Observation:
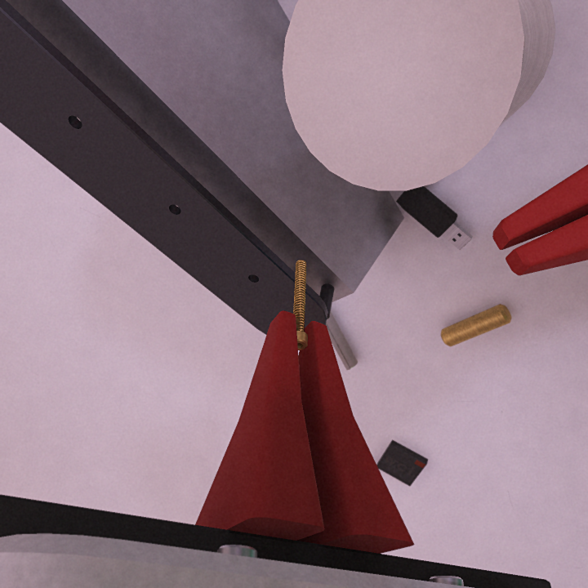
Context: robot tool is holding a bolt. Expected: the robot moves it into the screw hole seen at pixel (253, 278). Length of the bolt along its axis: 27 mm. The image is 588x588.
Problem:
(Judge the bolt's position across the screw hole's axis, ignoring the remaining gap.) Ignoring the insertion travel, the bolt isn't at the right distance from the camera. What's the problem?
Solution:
It's too close to the camera.

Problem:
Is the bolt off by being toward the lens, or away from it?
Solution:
Toward the lens, 23.1 mm.

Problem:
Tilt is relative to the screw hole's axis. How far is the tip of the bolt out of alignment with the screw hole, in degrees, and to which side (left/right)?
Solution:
8.8 degrees, left

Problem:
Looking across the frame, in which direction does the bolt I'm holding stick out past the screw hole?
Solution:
To the right.
